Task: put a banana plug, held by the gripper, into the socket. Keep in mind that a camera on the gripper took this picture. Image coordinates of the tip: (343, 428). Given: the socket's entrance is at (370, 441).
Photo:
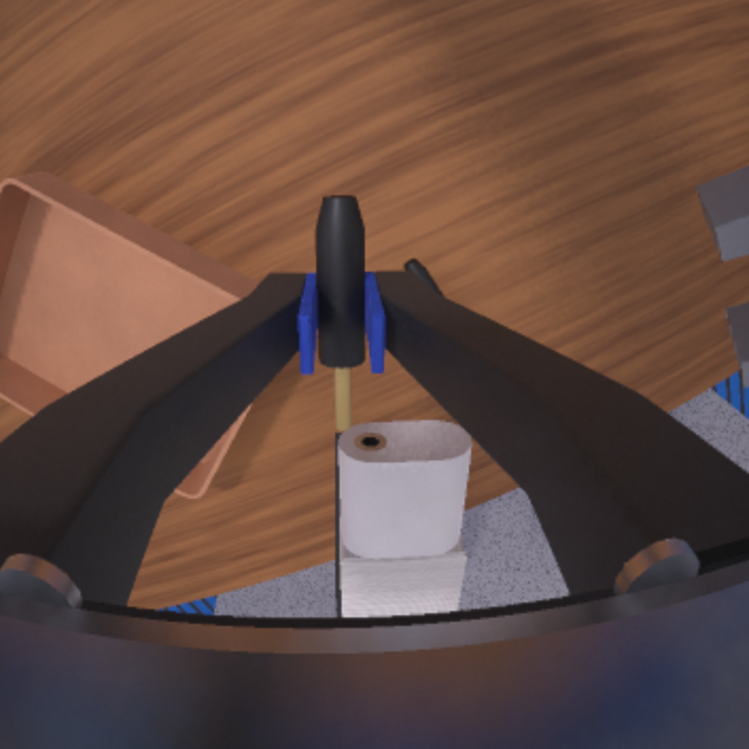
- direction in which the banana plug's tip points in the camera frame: [0.01, 0.95, 0.32]
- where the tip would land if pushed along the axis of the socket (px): (344, 452)
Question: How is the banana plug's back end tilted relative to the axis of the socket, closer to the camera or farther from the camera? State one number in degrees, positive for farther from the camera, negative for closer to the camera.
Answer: 1
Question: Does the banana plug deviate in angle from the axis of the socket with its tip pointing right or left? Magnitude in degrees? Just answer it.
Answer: 0°
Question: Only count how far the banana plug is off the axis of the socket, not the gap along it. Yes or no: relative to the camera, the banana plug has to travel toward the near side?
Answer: No
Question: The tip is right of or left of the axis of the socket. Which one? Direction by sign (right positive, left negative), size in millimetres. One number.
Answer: -6.6
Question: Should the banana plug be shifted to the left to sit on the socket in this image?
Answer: No
